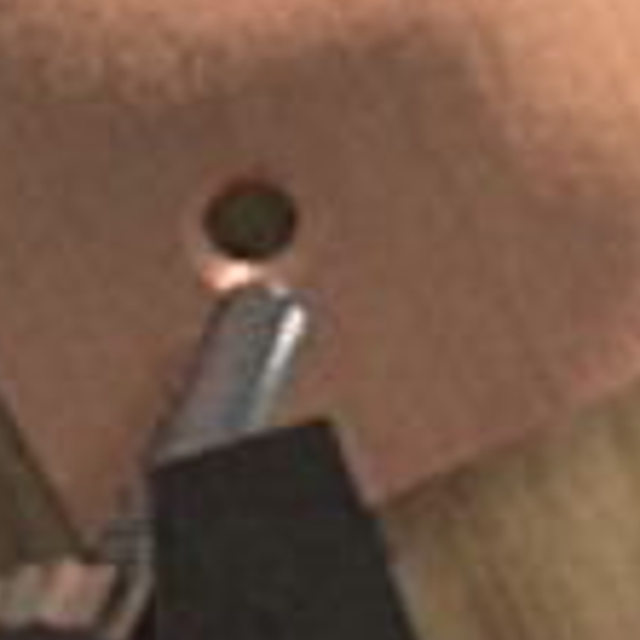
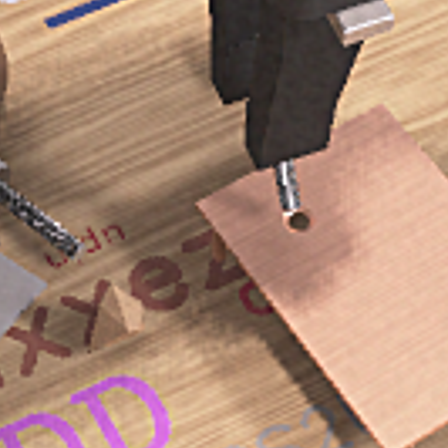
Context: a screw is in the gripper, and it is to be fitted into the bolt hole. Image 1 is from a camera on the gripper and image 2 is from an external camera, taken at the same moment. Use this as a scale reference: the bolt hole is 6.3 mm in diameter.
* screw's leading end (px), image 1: [261, 315]
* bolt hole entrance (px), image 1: [251, 228]
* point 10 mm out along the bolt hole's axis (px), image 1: [261, 292]
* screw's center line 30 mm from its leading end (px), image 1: [119, 615]
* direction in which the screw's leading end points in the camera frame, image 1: [0.33, -0.43, 0.84]
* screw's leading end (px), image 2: [290, 205]
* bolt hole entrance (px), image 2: [298, 219]
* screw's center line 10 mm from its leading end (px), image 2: [286, 178]
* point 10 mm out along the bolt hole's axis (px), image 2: [300, 199]
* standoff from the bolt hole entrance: 7.6 mm
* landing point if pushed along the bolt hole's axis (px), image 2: [289, 220]
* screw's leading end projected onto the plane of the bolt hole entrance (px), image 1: [254, 266]
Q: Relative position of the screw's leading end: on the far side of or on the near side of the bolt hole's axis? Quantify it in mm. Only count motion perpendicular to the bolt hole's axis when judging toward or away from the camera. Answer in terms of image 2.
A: near side, 0.7 mm
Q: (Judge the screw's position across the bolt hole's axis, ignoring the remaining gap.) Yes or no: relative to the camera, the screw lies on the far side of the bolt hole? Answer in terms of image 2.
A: No
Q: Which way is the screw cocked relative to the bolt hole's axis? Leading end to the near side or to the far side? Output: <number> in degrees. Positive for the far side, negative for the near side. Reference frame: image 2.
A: -16.3
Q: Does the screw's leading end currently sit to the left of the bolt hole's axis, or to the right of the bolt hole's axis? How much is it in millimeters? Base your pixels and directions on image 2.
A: left, 2.6 mm
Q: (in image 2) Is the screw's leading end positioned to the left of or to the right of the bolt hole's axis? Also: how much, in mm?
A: left, 2.6 mm
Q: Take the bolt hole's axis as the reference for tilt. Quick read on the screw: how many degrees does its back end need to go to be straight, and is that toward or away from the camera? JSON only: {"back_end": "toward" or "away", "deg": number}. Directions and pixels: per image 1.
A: {"back_end": "toward", "deg": 6.5}
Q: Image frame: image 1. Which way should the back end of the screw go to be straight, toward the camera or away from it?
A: Toward the camera, by 6.5°.
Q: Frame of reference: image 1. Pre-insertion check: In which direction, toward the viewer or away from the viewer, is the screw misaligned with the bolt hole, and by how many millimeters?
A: Away from the viewer, 2.6 mm
